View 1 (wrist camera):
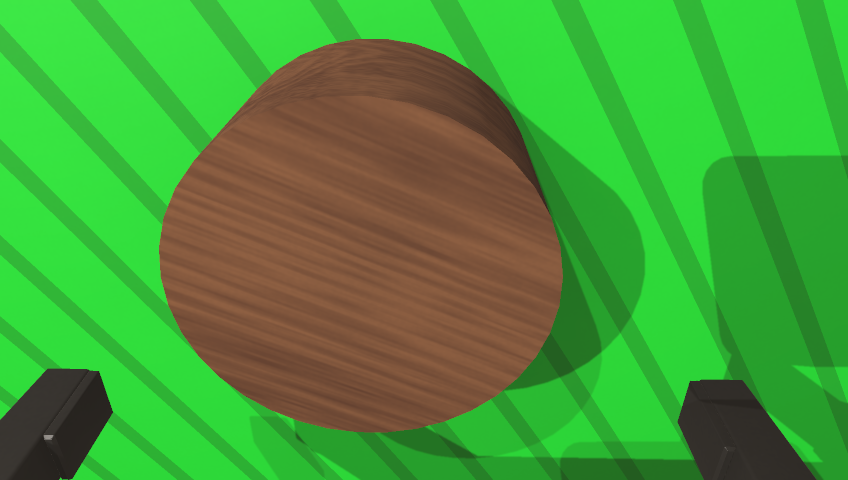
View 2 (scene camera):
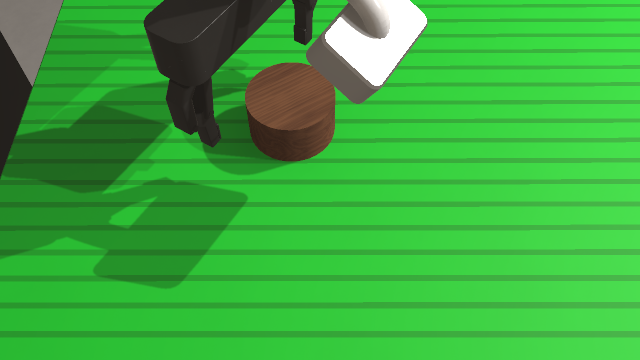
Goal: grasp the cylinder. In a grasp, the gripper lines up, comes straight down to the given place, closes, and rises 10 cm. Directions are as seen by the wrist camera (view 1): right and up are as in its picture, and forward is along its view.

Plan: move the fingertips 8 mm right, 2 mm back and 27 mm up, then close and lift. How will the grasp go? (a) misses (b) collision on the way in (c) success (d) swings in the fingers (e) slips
c
